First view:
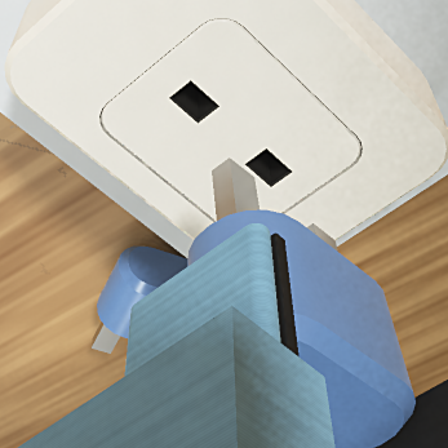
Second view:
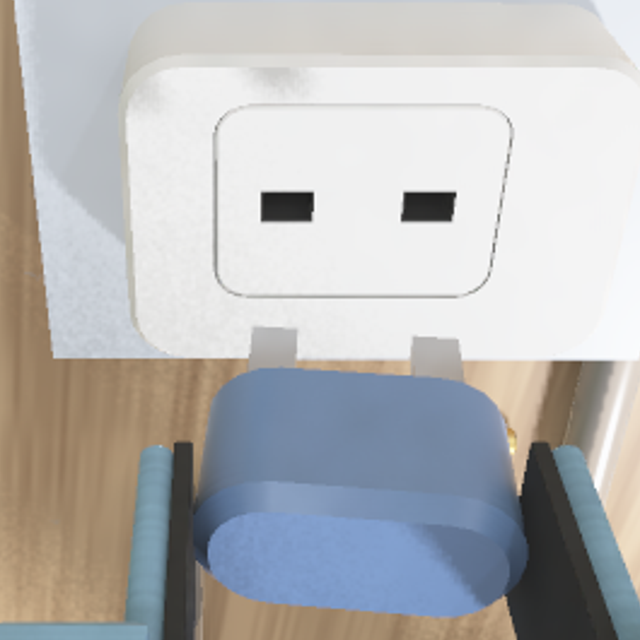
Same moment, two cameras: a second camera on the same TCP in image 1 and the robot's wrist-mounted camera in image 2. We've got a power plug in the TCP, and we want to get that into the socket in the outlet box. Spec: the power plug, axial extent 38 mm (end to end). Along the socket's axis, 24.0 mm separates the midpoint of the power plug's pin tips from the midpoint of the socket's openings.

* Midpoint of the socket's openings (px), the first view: x=232, y=135
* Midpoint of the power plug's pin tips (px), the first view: x=275, y=204
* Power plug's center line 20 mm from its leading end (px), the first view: x=292, y=297
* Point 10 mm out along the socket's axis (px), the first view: x=234, y=166
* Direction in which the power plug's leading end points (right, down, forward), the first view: [-0.06, -0.57, 0.82]
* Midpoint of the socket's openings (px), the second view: x=357, y=206
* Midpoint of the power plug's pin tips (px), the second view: x=353, y=341
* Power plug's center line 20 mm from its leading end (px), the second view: x=355, y=446
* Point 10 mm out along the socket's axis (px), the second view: x=365, y=244
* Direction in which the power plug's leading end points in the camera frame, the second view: [0.10, -0.50, 0.86]
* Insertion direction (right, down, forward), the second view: [0.00, -0.51, 0.86]
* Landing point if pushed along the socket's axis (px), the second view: x=338, y=241
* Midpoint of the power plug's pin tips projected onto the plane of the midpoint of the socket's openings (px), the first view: x=266, y=125
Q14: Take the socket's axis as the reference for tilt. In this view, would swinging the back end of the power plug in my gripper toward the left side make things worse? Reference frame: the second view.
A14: Yes
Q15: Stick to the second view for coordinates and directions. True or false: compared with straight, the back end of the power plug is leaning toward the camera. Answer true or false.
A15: true
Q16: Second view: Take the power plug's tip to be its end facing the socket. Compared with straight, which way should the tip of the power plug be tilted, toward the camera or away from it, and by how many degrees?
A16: Toward the camera, 2°
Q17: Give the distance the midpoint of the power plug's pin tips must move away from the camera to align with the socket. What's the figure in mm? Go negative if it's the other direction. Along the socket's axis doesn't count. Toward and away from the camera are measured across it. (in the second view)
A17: -6.0
